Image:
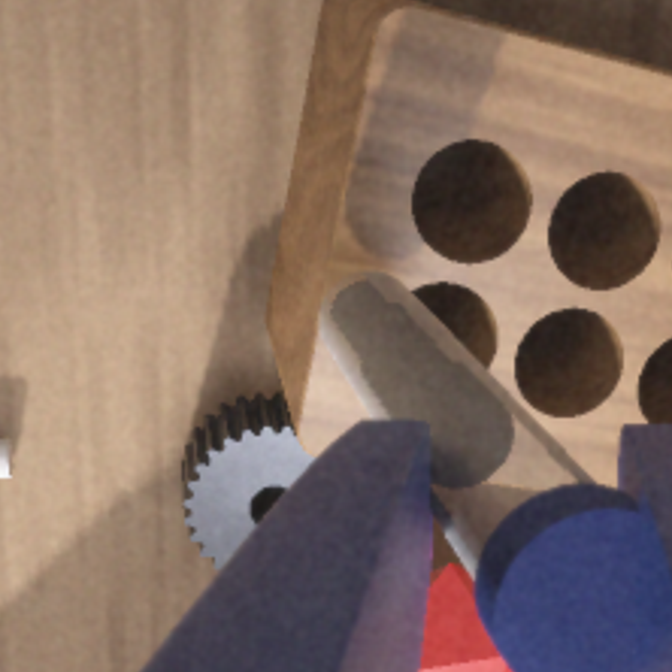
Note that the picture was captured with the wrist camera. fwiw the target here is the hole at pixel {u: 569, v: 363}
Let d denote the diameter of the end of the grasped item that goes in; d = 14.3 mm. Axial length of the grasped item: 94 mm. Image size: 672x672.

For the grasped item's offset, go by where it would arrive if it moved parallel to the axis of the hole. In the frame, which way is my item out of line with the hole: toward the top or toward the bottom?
top

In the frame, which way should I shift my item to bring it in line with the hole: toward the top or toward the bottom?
bottom

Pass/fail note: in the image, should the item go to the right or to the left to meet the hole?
To the right

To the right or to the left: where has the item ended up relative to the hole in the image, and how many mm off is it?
To the left, 32.3 mm

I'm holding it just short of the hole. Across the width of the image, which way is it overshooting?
To the left.

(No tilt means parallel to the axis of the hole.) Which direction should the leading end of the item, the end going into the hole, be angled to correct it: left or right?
right

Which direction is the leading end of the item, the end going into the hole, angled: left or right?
left

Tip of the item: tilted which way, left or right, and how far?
3° to the left
